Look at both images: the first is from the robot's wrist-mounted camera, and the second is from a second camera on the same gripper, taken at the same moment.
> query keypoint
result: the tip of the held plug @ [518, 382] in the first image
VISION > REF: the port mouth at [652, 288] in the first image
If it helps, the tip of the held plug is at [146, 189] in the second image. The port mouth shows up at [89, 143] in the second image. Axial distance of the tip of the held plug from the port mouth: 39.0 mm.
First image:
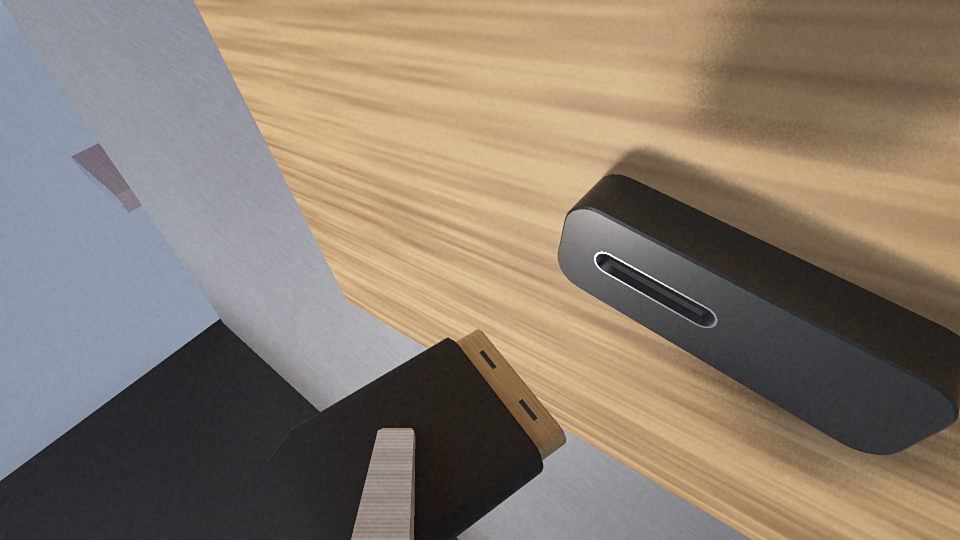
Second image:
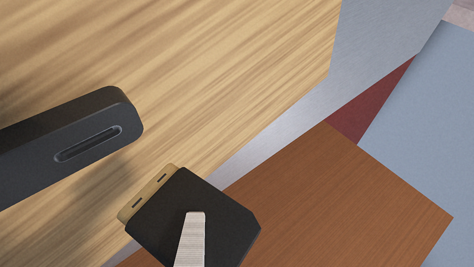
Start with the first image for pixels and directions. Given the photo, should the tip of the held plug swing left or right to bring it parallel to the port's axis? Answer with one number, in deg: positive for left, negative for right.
16

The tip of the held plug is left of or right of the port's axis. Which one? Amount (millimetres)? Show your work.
Tip at [518, 382], port at [652, 288]
Gap along the axis ≈ 39.0 mm
Pushed straight in, it lands at [612, 268]
Its miss has a component of 43.7 px left
Scale that way ≈ 4.3 px/mm
Offset = 43.7 / 4.3 = 10.2 mm
Final answer: left, 10.2 mm

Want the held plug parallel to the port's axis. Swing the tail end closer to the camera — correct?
yes

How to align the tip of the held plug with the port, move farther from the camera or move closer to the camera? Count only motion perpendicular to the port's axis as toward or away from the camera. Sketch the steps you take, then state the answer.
The first image: tip at [518, 382], port at [652, 288]
The second image: tip at [146, 189], port at [89, 143]
Let g be the gap along the axis, d the offset away from the first image's camera, and s the offset to the right in the first image
s ≈ -10.2 mm
In the first image it looks 31.0 mm out along the axis: 0.76 g + 0.65 d + 0.03 s = 31.0
In the second image it looks 26.3 mm out along the axis: 0.7 g - 0.71 d - 0.06 s = 26.3
Solving: g = 39.1 mm, d = 2.4 mm
Final answer: closer

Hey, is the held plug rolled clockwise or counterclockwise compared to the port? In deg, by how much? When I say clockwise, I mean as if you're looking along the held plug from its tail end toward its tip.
0°
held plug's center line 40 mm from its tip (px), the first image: [340, 500]
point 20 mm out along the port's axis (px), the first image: [609, 346]
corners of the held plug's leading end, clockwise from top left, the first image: [477, 324], [568, 435], [564, 446], [477, 338]
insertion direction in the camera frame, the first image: [0.63, -0.60, 0.50]
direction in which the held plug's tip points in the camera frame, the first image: [0.82, -0.45, 0.36]
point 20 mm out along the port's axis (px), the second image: [105, 172]
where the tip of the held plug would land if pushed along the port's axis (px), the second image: [110, 131]

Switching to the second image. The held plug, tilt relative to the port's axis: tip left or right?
left

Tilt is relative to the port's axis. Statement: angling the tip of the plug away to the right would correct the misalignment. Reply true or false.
true
